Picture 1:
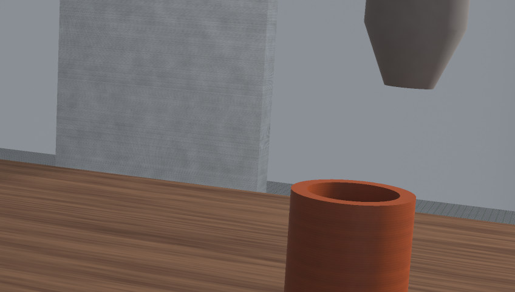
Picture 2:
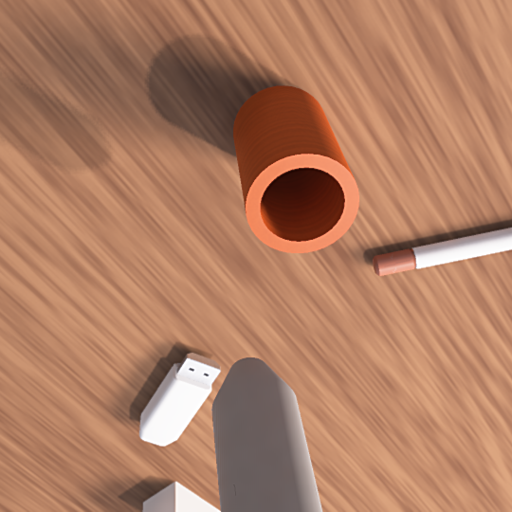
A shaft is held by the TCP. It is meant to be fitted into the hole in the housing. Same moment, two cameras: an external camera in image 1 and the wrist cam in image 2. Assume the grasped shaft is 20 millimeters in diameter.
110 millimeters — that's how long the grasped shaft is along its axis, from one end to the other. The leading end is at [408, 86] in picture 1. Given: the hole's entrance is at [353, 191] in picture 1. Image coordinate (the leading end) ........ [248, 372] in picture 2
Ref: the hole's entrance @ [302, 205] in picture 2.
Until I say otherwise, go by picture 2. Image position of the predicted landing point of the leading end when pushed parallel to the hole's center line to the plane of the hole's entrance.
[240, 301]
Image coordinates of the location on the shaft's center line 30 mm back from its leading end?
[264, 470]
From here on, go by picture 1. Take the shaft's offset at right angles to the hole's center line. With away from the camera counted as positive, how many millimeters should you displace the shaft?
32.8 mm
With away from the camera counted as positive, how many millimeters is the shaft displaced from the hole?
-32.8 mm
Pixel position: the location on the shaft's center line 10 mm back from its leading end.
[414, 35]
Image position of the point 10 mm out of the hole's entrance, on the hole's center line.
[356, 150]
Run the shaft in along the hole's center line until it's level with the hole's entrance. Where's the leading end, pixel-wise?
[396, 227]
